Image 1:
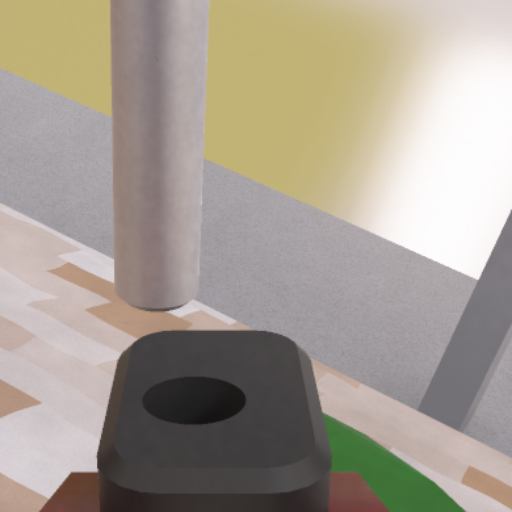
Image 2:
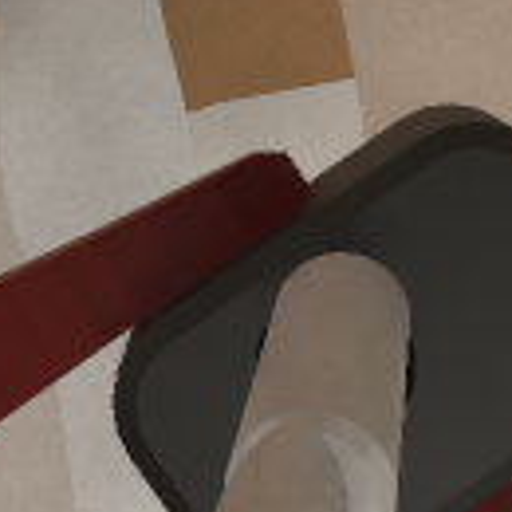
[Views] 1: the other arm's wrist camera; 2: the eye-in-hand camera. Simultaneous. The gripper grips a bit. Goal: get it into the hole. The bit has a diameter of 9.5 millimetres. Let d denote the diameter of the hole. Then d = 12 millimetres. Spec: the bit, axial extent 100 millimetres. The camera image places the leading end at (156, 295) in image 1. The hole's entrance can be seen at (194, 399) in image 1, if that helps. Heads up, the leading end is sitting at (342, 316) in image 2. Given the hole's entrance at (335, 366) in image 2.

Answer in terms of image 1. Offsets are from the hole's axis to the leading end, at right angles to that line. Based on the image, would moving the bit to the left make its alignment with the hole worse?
Yes
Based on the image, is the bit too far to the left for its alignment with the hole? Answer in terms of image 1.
Yes
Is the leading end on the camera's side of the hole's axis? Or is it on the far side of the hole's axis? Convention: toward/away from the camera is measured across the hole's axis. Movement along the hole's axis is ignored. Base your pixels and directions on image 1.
Far side
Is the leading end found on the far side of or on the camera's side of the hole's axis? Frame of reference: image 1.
Far side
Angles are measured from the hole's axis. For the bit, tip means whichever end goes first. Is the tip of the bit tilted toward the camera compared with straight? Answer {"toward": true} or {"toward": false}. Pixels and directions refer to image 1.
{"toward": false}
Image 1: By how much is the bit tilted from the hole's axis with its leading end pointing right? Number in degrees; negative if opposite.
-2.1
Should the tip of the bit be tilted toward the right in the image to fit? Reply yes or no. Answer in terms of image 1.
yes
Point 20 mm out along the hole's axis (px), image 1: (192, 232)
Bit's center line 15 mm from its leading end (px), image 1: (158, 168)
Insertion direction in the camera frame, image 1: [0.00, 0.91, 0.42]
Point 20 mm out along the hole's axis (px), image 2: (343, 408)
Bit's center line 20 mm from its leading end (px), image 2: (329, 386)
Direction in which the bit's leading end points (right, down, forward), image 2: [0.09, -0.18, 0.98]
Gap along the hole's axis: 11.6 mm
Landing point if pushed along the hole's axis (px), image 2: (337, 296)
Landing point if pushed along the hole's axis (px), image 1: (159, 387)
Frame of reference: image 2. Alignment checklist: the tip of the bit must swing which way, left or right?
left
